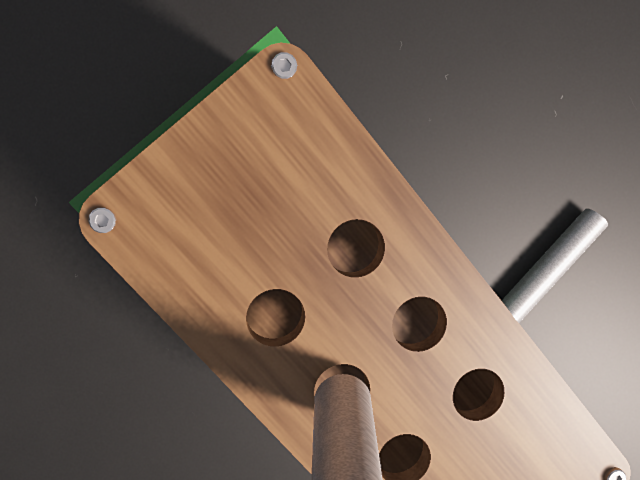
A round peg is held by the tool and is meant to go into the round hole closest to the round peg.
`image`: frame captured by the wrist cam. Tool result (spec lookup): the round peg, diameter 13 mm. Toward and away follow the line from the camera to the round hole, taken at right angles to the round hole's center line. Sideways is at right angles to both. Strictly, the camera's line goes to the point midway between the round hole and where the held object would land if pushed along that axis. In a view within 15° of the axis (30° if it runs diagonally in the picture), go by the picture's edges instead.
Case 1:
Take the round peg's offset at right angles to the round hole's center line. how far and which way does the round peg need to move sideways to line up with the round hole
0.8 mm right

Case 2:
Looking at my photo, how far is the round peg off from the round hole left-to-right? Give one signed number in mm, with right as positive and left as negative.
-0.8 mm

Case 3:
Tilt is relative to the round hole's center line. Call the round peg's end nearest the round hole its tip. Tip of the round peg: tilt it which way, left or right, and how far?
11° to the left
